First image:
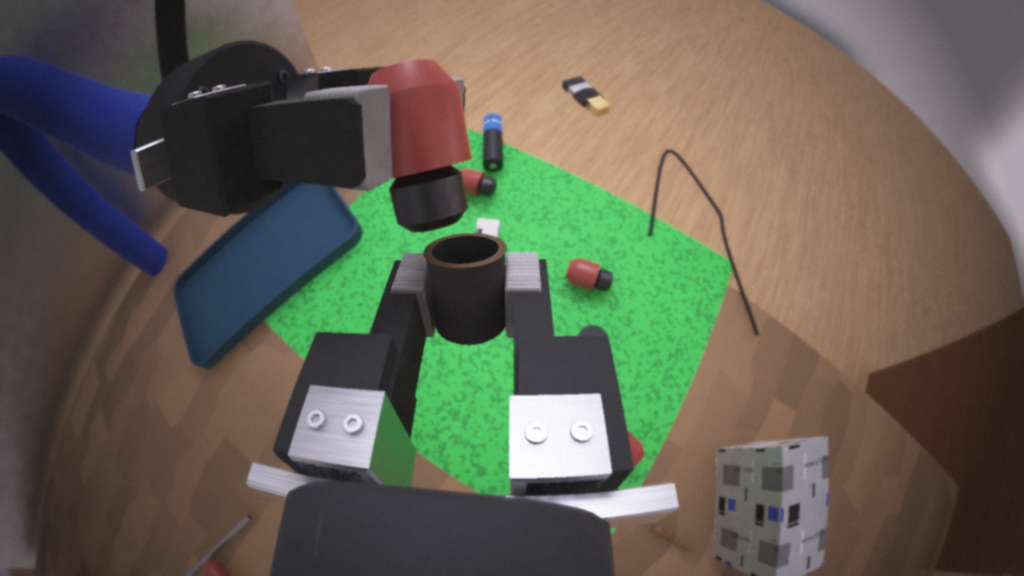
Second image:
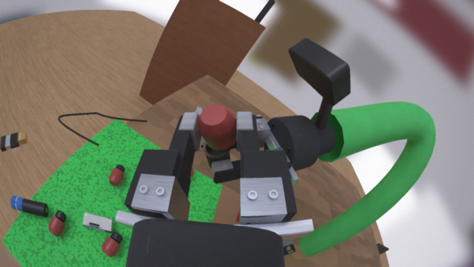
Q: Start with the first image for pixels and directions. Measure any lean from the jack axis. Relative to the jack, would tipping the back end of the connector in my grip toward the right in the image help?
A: Yes
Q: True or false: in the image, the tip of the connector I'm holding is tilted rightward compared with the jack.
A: True
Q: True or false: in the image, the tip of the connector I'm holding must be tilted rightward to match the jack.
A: False
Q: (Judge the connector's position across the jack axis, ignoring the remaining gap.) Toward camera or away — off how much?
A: 4.9 mm toward the camera.
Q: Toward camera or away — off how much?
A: 4.9 mm toward the camera.
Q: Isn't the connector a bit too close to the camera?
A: Yes
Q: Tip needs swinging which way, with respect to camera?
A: Away from the camera.
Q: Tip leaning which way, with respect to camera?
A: Toward the camera.
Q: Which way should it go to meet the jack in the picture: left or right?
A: Right
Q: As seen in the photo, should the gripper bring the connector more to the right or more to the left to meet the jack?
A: It should bring it more to the right.
